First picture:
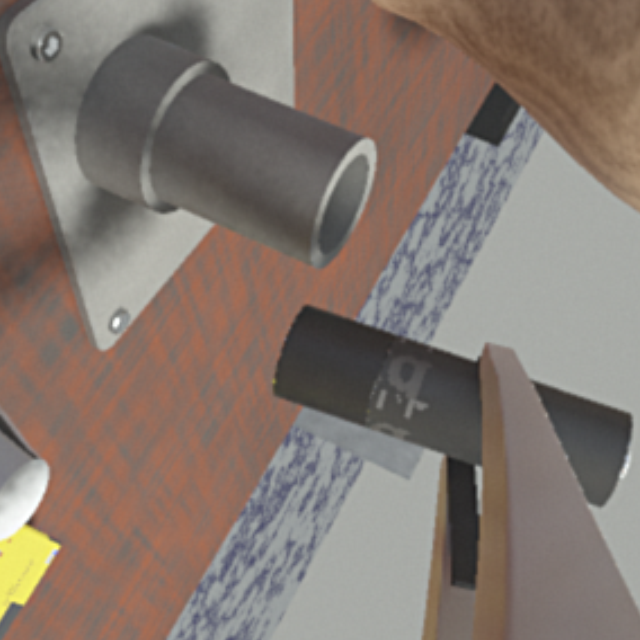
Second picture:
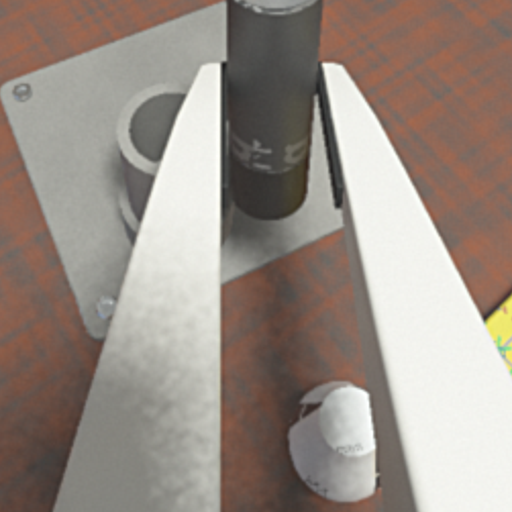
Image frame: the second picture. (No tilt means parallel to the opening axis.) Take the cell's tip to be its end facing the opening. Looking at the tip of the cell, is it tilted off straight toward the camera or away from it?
Toward

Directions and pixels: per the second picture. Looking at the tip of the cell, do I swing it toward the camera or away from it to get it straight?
Away

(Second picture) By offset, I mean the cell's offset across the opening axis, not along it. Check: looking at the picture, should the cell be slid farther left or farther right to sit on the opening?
Farther left

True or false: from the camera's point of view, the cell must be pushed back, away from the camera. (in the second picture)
True
